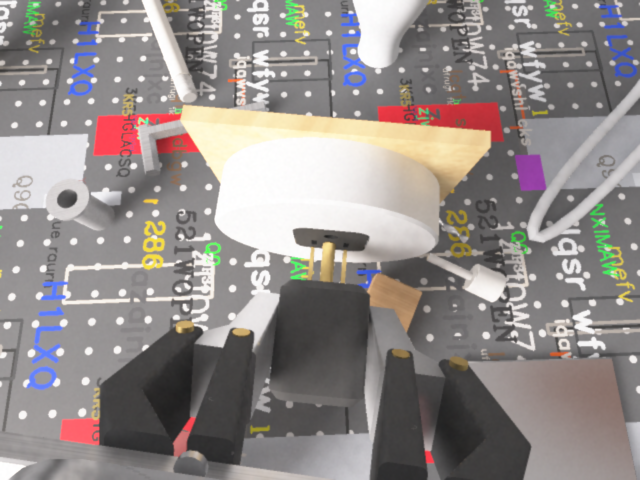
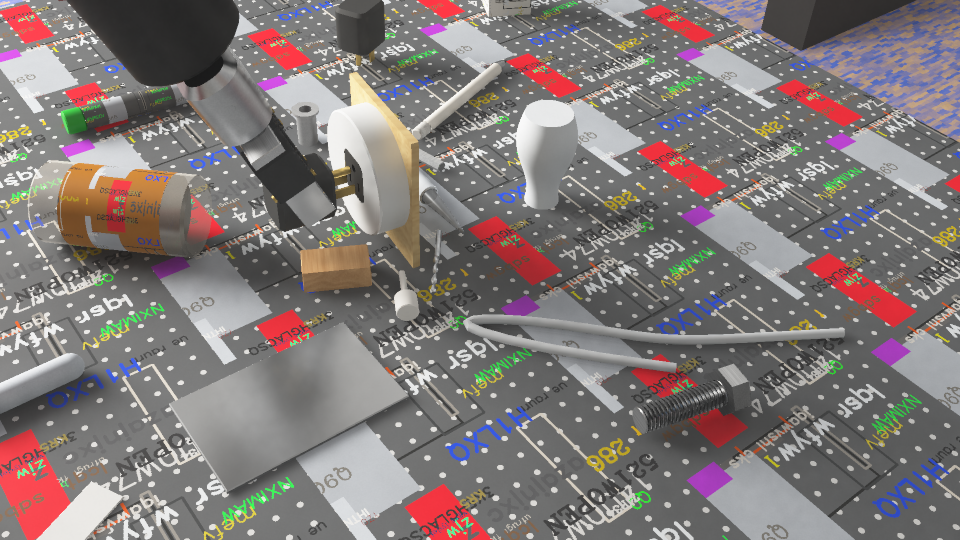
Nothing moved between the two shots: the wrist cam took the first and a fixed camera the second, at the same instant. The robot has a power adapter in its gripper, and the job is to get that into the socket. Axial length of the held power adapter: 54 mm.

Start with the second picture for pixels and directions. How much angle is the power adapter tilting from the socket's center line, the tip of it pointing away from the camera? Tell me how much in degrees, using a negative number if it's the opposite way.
0
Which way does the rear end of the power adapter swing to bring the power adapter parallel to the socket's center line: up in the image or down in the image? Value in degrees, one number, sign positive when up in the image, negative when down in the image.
0
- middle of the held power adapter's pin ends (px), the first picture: (329, 246)
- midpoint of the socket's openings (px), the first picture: (330, 240)
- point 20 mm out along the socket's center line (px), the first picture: (325, 292)
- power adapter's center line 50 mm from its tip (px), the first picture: (316, 384)
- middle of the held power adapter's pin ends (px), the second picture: (350, 176)
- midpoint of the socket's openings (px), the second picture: (354, 176)
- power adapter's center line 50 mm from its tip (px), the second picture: (276, 199)
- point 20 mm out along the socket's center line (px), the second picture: (324, 184)
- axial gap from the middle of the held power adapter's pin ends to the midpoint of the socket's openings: 0.002 m
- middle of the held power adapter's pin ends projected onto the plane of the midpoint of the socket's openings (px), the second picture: (353, 175)
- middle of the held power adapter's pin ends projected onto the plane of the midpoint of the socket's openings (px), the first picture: (329, 240)
